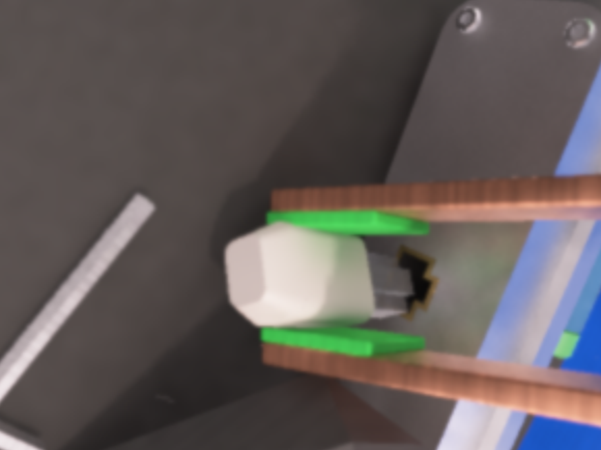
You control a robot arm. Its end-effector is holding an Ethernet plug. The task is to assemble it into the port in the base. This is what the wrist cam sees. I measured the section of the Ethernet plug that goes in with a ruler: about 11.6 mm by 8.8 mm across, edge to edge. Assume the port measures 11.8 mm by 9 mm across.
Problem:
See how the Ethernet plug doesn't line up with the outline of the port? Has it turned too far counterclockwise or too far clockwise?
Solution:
counterclockwise
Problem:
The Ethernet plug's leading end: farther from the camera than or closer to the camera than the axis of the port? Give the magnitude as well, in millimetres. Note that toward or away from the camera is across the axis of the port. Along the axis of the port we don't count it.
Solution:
Farther, 3 mm
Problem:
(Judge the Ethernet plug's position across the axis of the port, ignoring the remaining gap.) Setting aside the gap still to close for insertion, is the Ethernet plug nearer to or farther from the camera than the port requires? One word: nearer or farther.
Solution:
farther
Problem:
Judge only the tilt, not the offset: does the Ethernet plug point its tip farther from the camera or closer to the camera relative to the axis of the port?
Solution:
Closer
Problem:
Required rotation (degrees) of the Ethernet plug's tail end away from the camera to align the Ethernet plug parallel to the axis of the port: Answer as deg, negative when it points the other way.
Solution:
-2
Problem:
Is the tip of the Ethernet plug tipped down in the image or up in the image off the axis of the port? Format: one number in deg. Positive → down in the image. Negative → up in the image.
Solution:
+1
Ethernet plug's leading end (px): x=389, y=287
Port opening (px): x=406, y=282
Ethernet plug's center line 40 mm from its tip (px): x=253, y=271
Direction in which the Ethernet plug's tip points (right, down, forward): [0.77, 0.12, 0.62]
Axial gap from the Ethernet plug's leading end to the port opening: 2 mm
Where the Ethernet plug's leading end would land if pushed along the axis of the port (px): x=394, y=288
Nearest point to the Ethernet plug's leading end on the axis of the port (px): x=401, y=281
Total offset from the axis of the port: 3 mm
